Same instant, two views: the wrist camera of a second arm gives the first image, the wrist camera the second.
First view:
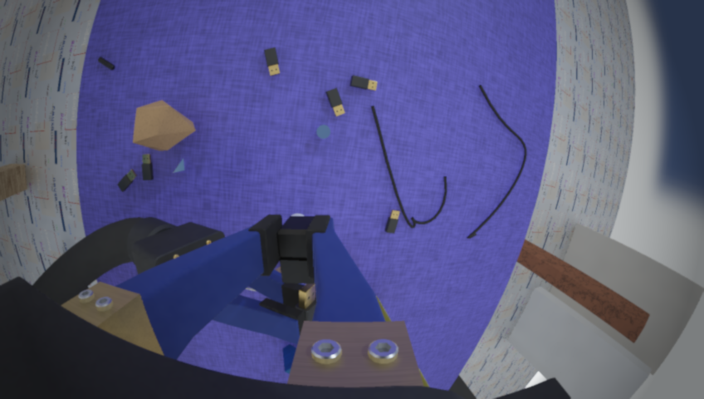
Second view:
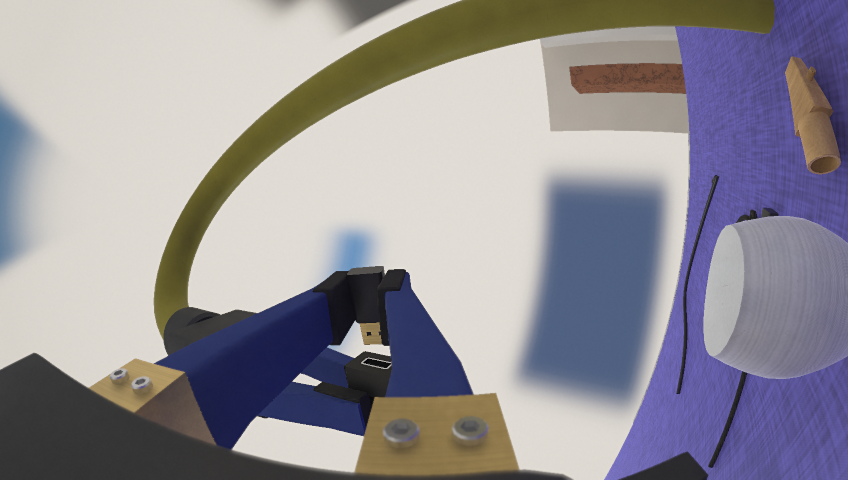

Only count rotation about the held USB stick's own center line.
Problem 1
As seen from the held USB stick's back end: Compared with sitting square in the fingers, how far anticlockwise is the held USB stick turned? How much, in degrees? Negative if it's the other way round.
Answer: 0
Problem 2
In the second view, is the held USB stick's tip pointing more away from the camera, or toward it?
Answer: away
